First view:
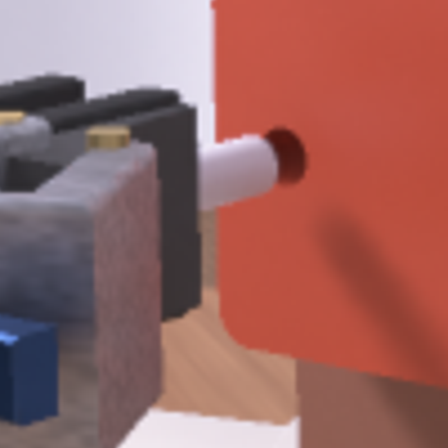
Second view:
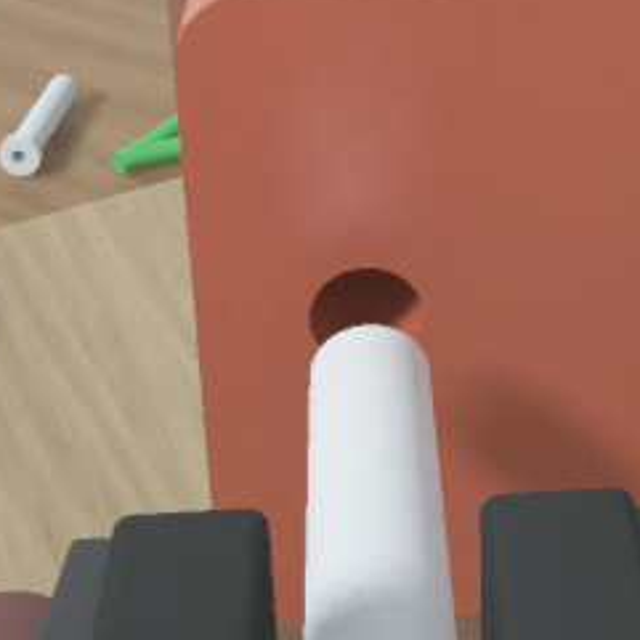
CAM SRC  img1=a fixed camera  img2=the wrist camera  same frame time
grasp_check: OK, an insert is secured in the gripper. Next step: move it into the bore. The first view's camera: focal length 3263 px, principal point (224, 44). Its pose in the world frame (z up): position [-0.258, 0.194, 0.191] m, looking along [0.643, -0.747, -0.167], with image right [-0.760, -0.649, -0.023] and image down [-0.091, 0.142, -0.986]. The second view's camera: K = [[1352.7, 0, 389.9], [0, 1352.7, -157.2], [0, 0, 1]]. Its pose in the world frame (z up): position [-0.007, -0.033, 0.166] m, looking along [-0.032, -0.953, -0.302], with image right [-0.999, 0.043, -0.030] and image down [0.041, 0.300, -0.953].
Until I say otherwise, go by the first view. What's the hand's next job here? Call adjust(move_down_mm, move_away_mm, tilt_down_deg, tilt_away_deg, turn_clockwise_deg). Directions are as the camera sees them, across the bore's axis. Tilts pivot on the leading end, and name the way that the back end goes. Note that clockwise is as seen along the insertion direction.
adjust(-0.1, 0.0, 0, 0, 0)
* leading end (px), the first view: (254, 165)
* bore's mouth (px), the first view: (283, 157)
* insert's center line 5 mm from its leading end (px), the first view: (227, 172)
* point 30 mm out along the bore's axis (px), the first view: (118, 200)
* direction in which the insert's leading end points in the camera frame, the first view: [0.65, -0.14, 0.75]
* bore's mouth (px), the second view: (366, 317)
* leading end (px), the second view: (369, 375)
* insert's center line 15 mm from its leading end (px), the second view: (377, 576)
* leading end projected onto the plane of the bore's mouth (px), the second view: (367, 318)
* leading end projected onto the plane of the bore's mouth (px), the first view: (283, 157)
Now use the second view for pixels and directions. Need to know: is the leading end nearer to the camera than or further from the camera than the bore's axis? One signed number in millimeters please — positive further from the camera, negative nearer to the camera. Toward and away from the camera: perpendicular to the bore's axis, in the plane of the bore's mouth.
0.0
